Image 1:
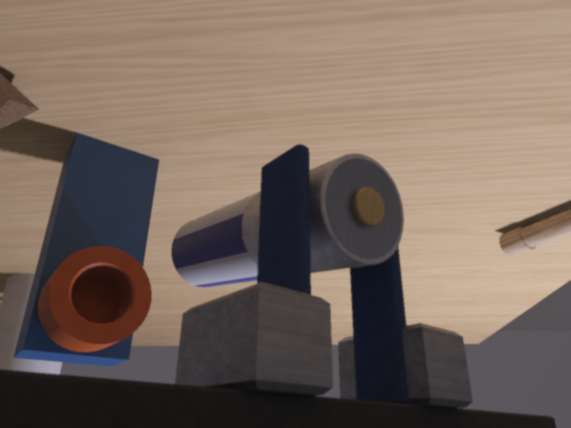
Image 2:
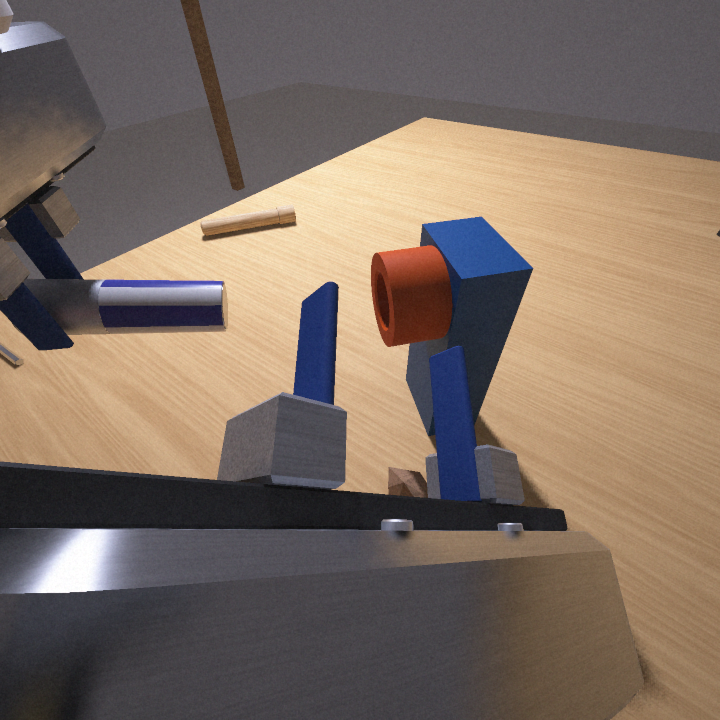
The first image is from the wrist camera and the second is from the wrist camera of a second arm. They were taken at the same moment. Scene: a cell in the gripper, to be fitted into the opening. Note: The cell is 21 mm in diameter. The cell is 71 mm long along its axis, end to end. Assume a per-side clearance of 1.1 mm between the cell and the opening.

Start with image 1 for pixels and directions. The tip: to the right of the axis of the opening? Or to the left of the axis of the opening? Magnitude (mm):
12.3 mm right

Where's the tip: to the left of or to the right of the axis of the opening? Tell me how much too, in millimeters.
12.3 mm right

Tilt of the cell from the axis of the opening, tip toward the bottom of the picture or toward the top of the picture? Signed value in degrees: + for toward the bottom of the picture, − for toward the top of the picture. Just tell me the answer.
-10
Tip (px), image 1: (203, 252)
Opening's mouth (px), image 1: (103, 293)
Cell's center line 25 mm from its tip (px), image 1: (244, 241)
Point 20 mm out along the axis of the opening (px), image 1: (119, 281)
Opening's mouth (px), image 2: (381, 300)
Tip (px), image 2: (225, 306)
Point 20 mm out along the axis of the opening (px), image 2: (333, 308)
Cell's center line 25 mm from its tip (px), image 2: (159, 306)
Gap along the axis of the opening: 63.9 mm
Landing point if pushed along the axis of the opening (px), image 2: (374, 284)
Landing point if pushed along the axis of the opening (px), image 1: (134, 297)

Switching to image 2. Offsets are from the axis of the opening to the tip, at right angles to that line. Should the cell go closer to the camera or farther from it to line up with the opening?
Closer

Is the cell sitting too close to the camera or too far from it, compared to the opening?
Too far

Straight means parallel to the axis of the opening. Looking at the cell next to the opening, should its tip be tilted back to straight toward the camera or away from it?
Its tip should be tilted back toward the camera.

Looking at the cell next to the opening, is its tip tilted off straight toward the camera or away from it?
Its tip is tilted off away from the camera.
